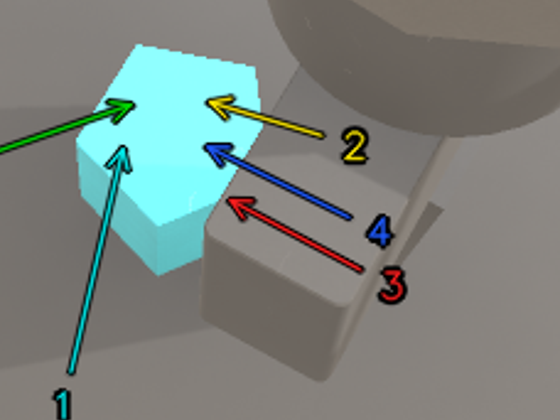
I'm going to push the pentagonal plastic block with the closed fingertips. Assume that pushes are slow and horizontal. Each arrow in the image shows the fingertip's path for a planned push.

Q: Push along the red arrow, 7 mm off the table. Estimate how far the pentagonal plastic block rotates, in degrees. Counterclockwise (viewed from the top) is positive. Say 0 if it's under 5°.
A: 0
